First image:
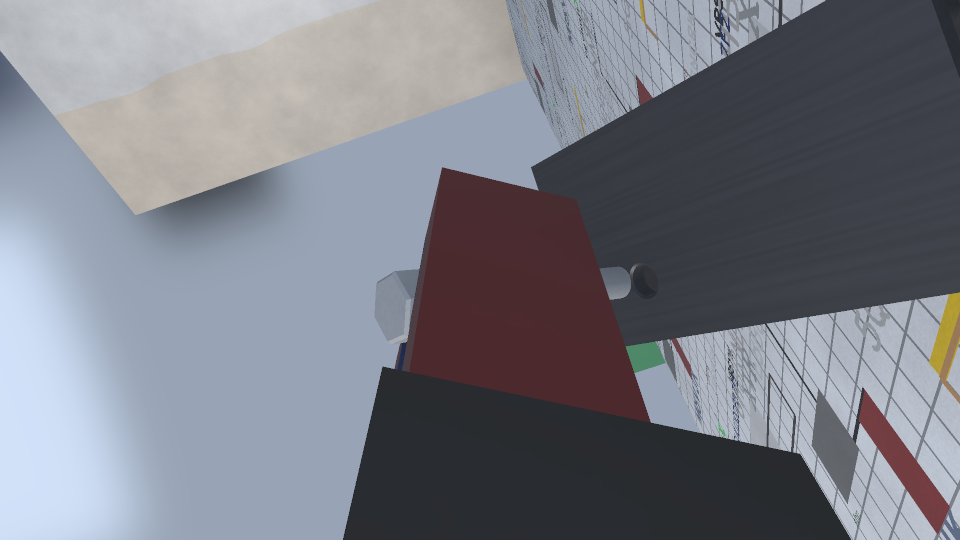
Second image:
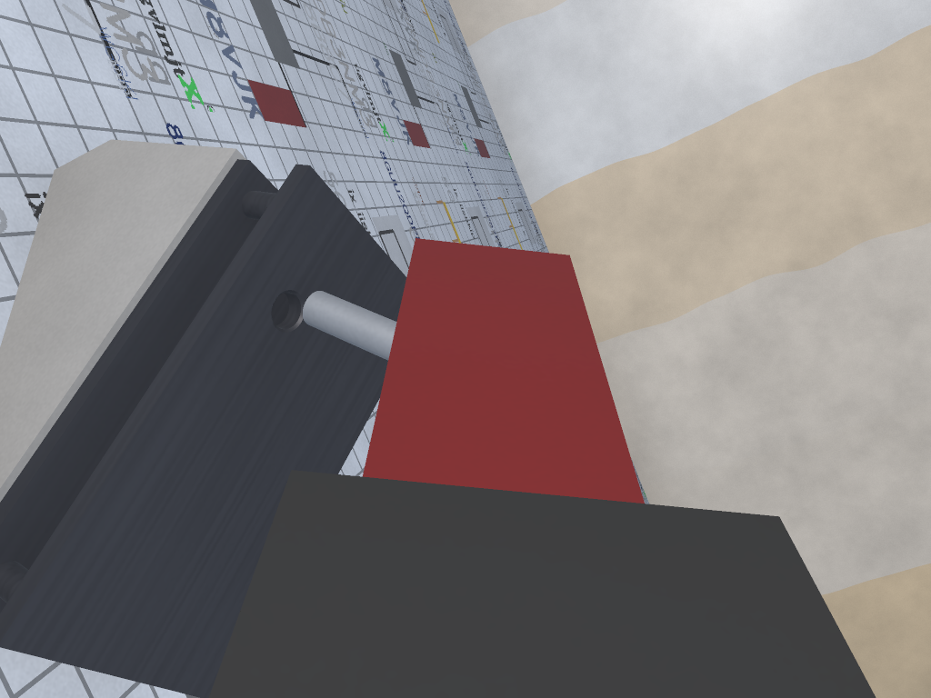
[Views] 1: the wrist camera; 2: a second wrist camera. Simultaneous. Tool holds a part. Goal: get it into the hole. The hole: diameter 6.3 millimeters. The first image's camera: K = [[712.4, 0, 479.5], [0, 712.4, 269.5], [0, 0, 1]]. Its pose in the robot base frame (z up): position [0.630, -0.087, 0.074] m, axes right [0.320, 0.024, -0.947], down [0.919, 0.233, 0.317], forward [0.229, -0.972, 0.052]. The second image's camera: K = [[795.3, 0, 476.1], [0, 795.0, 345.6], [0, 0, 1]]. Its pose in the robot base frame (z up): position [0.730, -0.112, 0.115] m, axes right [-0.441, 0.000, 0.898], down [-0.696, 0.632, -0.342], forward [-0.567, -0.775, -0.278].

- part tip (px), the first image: (618, 282)
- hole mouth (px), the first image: (643, 281)
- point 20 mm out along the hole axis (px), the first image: (566, 310)
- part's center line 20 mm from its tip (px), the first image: (540, 291)
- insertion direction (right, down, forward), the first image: [0.80, -0.25, 0.54]
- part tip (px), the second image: (315, 308)
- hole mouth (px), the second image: (288, 311)
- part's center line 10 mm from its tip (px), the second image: (361, 327)
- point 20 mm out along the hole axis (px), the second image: (375, 332)
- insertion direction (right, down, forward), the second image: [-0.79, -0.19, 0.58]
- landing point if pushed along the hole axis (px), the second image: (299, 304)
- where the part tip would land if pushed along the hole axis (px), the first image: (633, 277)
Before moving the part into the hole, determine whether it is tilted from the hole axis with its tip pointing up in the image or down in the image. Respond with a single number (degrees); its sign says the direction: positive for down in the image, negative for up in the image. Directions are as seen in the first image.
9
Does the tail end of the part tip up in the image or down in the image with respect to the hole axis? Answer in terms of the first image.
up
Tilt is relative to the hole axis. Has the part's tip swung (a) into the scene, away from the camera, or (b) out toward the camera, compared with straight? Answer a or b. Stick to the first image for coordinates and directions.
a
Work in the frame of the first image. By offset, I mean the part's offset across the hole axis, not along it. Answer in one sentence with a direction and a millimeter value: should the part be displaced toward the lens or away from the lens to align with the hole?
It should be displaced 2.2 mm toward the lens.
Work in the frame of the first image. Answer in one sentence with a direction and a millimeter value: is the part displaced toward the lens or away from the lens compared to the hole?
It is displaced 2.2 mm away from the lens.
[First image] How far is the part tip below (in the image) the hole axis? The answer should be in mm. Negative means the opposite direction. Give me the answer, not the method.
-1.4
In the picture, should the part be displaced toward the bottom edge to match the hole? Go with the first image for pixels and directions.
Yes
